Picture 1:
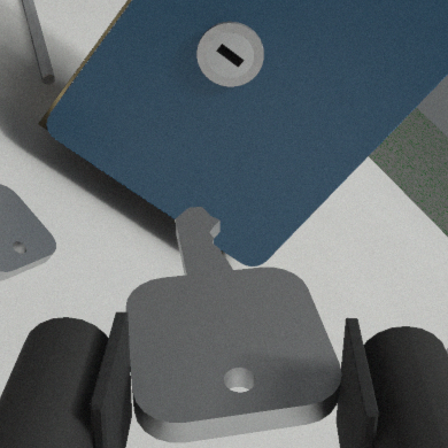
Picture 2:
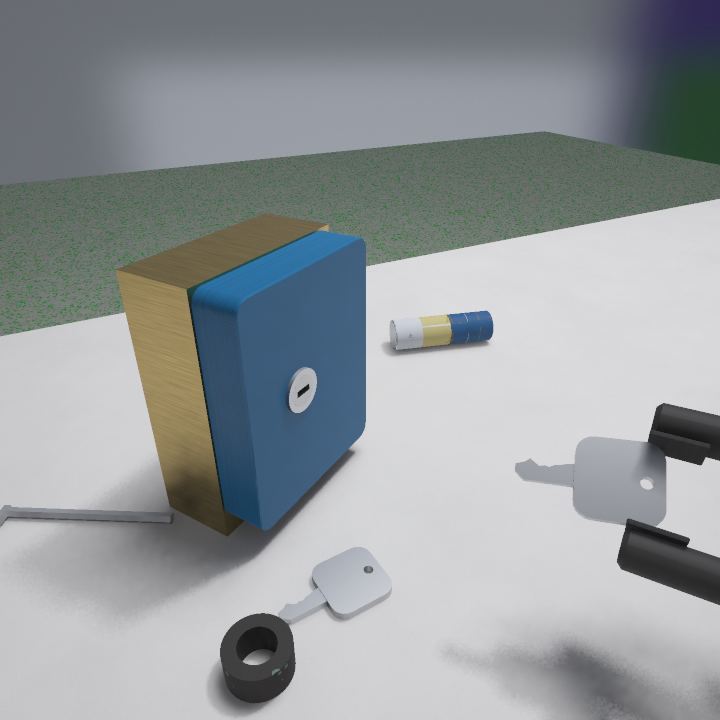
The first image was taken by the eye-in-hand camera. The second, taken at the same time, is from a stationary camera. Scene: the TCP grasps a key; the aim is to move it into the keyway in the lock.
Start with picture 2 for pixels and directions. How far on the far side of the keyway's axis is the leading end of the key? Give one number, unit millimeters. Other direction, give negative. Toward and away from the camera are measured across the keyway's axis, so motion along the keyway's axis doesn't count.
-2

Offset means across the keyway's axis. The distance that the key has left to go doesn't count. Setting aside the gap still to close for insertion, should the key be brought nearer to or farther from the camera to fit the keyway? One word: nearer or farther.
farther

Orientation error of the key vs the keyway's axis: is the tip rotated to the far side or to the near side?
Near side

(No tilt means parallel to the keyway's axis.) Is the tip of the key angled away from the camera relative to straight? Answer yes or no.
no

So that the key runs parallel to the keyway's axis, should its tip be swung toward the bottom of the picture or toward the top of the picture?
Up

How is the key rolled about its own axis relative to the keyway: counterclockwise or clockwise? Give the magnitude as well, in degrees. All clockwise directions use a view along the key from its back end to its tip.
36 degrees counterclockwise

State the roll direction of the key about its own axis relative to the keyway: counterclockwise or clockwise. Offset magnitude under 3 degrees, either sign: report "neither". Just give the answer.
Counterclockwise
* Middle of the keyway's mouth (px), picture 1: (230, 55)
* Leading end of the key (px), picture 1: (195, 212)
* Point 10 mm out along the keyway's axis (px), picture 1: (228, 67)
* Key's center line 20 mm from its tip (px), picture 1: (214, 287)
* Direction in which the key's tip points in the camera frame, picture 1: [-0.19, -0.46, 0.87]
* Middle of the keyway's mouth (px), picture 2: (303, 390)
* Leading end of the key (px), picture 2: (515, 467)
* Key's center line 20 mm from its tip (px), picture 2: (578, 475)
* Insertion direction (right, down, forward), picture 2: [-0.86, -0.26, 0.45]
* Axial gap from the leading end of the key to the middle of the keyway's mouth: 89 mm
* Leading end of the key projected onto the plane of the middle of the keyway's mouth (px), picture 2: (300, 392)
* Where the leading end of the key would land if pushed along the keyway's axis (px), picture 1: (225, 49)

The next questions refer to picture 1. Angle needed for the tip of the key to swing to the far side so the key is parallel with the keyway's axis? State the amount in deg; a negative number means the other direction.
1
